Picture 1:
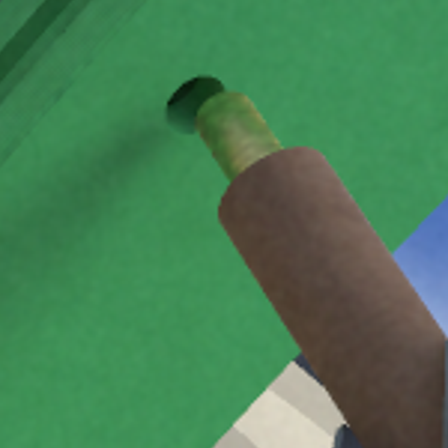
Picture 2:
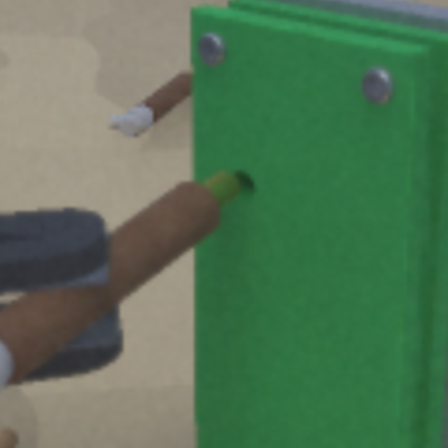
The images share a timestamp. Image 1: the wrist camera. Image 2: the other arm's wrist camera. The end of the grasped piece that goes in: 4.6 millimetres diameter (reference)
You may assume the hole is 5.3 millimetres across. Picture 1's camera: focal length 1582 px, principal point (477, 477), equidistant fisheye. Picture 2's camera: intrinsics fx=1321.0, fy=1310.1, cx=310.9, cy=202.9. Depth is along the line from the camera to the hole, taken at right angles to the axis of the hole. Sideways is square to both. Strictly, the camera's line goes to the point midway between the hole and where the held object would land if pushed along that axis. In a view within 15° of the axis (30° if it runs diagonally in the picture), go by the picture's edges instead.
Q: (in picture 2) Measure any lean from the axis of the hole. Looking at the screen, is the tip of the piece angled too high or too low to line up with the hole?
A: Too high
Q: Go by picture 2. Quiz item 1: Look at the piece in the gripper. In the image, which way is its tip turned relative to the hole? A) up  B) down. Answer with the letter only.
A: A
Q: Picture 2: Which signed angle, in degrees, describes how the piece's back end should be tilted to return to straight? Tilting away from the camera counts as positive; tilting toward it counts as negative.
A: +3°
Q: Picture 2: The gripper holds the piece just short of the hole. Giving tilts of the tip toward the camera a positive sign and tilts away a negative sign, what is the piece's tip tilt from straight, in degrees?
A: -3°
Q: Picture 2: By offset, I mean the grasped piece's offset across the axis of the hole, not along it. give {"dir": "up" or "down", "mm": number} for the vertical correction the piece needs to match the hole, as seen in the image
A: {"dir": "down", "mm": 1.2}
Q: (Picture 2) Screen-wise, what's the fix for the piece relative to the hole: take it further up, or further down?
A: Take it further down on the screen.
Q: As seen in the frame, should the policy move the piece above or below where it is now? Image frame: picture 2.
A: Below
